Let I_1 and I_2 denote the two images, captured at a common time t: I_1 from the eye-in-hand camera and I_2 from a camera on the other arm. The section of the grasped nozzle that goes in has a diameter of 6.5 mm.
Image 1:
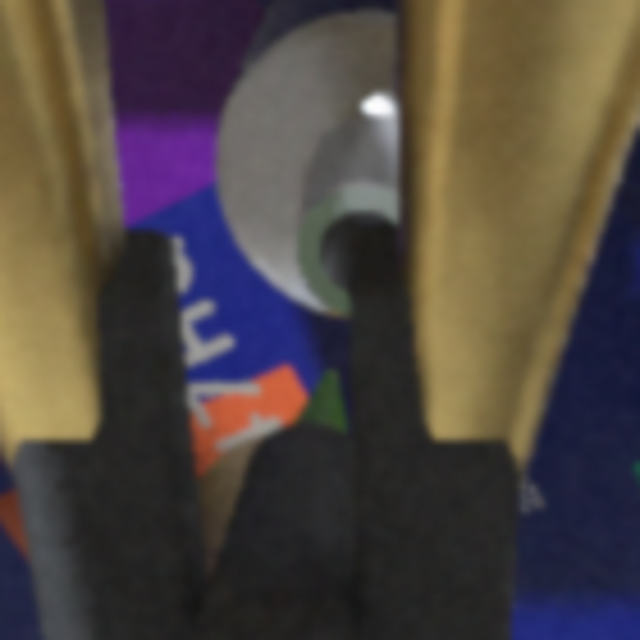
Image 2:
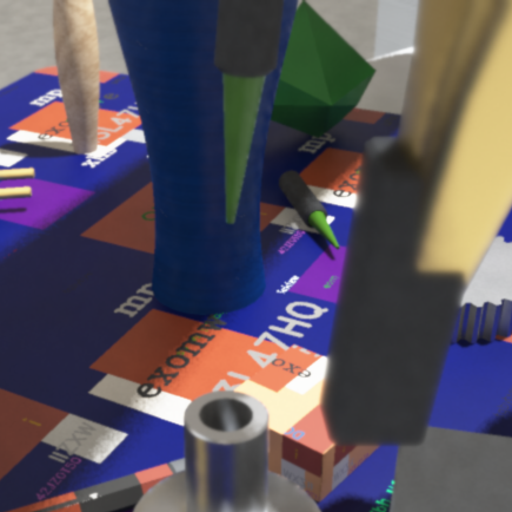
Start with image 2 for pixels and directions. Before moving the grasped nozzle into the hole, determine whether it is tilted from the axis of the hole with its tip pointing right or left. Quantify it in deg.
5° left
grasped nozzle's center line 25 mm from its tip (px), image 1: (308, 479)
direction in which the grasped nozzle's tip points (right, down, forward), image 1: [0.02, -0.42, 0.91]
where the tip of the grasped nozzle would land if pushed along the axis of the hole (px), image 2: (230, 405)
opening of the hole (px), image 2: (226, 414)
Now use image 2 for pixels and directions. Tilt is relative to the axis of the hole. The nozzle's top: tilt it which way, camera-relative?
Toward the camera.
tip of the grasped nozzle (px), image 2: (230, 222)
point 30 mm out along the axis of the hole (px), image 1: (354, 364)
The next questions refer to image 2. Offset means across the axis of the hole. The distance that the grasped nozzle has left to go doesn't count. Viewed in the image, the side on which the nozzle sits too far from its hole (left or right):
Right
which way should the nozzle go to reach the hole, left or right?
left
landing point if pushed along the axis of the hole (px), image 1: (347, 232)
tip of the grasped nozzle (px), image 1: (330, 376)
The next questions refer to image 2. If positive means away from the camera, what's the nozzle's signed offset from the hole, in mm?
+2.8 mm
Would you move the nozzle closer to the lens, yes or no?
Yes
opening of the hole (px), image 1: (364, 253)
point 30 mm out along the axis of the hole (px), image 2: (225, 271)
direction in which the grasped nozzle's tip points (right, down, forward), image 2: [-0.02, 0.86, 0.51]
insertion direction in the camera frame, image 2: [0.08, 0.82, 0.56]
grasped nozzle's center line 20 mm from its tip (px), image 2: (241, 100)
